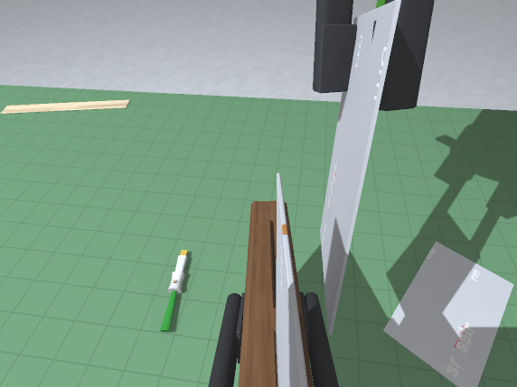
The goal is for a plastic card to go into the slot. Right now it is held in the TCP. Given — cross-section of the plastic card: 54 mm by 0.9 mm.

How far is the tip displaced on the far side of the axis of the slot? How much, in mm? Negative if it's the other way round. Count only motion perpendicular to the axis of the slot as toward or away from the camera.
-11
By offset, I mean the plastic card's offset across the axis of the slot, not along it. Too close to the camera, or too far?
Too close.
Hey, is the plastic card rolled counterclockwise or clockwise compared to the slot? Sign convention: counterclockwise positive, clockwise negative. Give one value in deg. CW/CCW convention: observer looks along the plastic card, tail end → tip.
-7
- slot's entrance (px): (273, 254)
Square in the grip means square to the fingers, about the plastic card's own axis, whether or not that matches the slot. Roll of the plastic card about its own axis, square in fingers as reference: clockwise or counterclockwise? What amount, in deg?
27 degrees clockwise
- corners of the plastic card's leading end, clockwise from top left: (320, 233), (322, 233), (331, 331), (328, 331)
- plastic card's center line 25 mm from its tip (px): (334, 213)
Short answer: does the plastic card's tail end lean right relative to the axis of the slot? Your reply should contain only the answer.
yes
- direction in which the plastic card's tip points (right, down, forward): [-0.08, 0.92, 0.39]
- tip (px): (324, 272)
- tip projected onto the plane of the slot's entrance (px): (324, 276)
